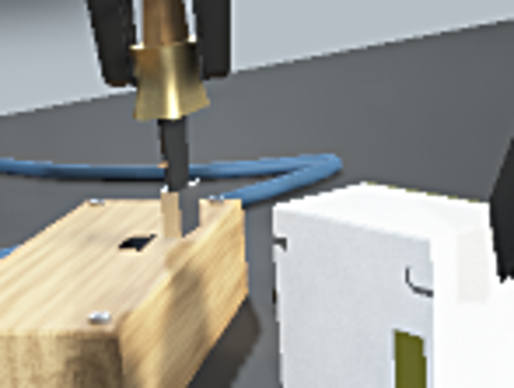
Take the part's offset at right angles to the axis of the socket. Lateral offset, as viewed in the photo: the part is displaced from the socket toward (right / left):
Right
